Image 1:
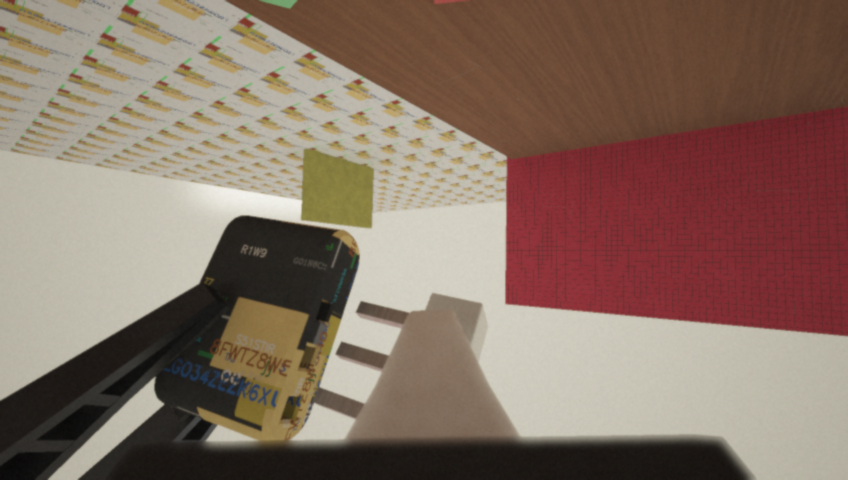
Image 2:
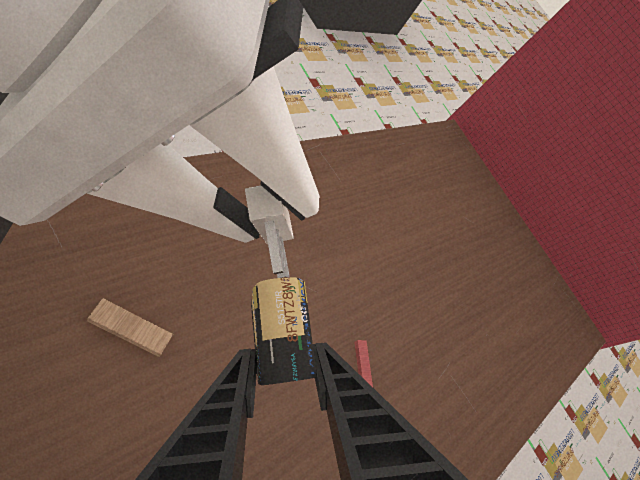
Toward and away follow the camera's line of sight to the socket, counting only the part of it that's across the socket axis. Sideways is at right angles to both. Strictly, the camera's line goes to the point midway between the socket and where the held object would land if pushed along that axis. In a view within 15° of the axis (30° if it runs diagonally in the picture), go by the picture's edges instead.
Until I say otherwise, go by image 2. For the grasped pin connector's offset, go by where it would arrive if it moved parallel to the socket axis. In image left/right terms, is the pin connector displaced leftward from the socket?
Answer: No
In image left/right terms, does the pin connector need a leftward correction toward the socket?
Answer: Yes
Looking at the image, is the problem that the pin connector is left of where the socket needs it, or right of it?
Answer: It's right of it.
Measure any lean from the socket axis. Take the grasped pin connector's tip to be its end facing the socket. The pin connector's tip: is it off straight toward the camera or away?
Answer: Away, by 2°.
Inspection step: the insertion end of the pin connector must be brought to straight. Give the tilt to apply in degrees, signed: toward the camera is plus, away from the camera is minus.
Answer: 2°
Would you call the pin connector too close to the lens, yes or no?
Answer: No
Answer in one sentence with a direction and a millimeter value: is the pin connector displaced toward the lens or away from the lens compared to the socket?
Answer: It is displaced 4.3 mm away from the lens.
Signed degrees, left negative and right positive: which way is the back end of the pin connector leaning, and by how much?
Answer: -4°
